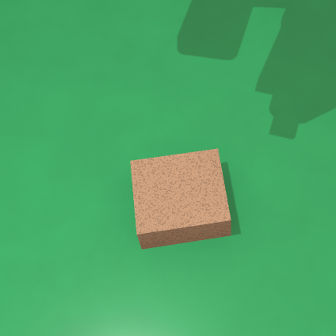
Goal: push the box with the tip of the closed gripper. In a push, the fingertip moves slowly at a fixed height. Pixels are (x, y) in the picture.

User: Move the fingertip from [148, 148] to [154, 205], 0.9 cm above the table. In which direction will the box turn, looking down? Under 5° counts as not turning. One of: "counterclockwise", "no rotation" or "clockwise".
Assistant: counterclockwise

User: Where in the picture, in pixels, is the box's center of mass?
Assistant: [180, 198]

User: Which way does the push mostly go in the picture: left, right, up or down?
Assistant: down
